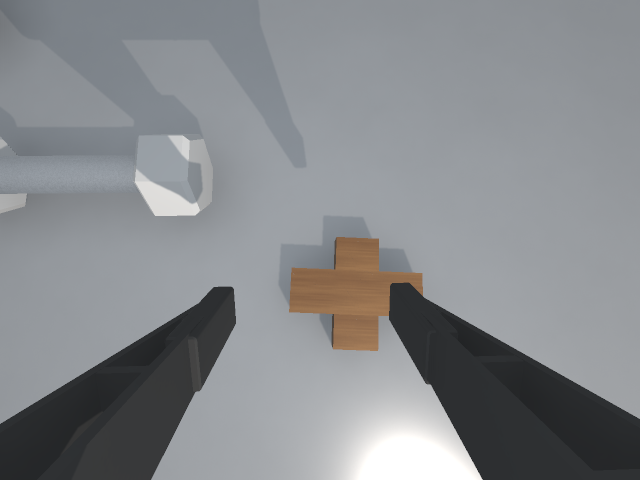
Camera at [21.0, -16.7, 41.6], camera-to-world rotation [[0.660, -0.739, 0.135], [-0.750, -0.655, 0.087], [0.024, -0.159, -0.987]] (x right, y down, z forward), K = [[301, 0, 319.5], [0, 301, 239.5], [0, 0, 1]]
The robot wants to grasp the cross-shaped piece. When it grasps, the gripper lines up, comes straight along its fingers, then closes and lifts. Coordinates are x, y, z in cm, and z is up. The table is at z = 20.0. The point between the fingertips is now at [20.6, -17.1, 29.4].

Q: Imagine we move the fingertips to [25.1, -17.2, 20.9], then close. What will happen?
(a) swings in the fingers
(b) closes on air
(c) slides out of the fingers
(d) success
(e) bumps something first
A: d

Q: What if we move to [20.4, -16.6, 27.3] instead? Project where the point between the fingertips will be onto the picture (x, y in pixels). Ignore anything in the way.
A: [303, 297]

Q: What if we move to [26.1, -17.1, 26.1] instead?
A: [381, 221]

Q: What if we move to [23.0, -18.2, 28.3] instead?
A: [367, 277]

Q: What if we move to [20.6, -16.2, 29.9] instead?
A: [296, 289]

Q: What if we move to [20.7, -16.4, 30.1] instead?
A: [301, 291]

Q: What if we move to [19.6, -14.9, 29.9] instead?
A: [253, 285]

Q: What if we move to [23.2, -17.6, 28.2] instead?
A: [359, 265]
